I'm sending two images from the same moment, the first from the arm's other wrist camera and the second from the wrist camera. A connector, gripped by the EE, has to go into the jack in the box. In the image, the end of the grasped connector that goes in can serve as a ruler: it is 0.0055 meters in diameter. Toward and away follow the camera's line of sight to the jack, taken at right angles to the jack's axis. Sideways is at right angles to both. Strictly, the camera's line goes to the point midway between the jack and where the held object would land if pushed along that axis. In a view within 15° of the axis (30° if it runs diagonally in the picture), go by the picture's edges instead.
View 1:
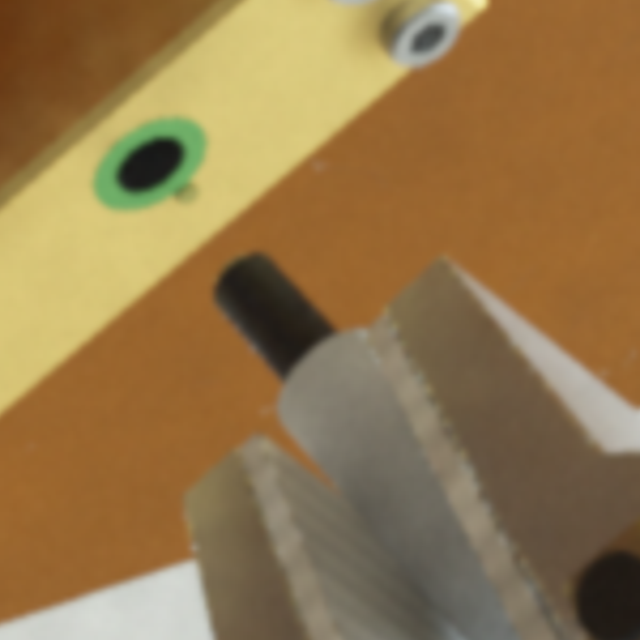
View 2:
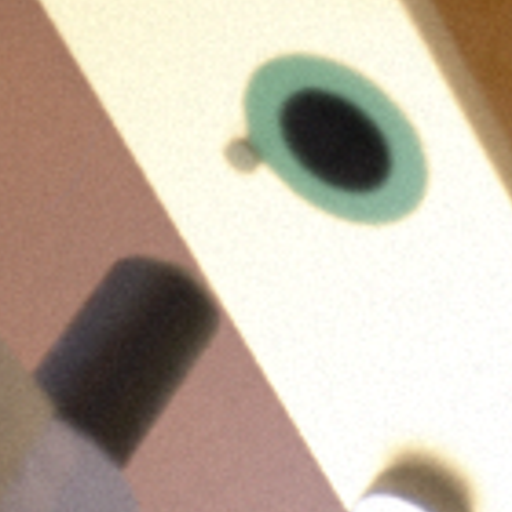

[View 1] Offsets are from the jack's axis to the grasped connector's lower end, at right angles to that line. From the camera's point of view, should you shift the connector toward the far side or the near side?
The near side
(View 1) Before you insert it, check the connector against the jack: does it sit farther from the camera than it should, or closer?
Farther
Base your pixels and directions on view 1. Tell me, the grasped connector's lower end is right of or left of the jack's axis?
right
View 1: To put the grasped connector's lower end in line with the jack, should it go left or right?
left
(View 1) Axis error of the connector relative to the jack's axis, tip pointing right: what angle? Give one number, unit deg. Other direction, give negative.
-7
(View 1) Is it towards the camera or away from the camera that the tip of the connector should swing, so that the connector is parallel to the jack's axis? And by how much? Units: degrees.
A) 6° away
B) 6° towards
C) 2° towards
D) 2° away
C
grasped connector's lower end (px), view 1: [236, 274]
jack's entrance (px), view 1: [150, 164]
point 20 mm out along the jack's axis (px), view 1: [290, 371]
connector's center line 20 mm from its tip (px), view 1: [420, 480]
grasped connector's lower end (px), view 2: [172, 287]
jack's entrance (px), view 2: [335, 140]
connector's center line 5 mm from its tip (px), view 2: [114, 370]
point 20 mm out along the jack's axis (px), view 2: [74, 422]
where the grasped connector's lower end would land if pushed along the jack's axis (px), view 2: [301, 151]
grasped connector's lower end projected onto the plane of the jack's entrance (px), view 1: [168, 173]
